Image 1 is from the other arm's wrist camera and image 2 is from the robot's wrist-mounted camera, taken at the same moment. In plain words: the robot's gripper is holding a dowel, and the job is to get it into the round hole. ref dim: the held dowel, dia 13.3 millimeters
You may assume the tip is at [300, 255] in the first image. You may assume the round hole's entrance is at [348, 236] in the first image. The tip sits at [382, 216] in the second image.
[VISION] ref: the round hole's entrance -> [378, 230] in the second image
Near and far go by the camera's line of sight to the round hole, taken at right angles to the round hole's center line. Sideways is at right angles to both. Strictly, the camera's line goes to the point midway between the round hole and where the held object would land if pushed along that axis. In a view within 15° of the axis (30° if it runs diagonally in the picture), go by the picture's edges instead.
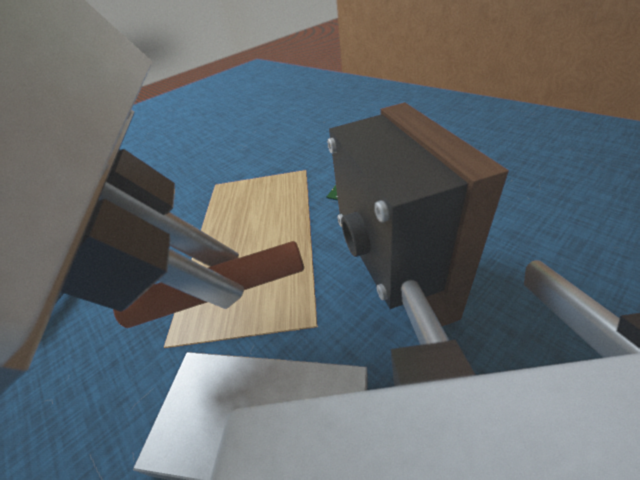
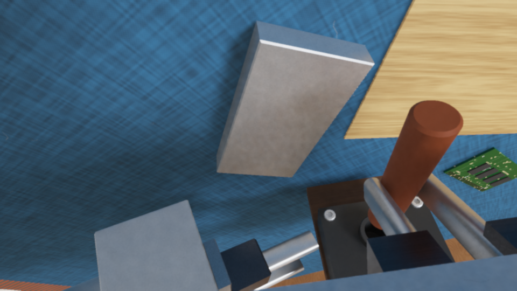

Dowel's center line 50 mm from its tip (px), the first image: [180, 293]
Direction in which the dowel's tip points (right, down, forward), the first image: [0.95, -0.30, 0.11]
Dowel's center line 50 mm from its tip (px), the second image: [412, 160]
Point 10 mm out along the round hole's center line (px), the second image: [381, 224]
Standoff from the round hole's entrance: 2.2 cm
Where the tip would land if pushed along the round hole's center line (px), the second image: [374, 232]
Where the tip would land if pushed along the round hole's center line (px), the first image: [350, 239]

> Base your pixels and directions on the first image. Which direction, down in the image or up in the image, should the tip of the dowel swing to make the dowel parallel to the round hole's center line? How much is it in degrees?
0°

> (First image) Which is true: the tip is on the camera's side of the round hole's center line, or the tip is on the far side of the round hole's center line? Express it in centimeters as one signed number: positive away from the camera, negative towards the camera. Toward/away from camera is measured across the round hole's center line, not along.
-0.2

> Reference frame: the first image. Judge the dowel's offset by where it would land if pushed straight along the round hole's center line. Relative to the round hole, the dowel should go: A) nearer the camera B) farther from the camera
B

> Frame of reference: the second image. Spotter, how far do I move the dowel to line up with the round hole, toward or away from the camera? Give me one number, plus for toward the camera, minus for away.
-2 mm

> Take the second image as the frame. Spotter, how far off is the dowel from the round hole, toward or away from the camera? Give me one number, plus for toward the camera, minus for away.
+2 mm
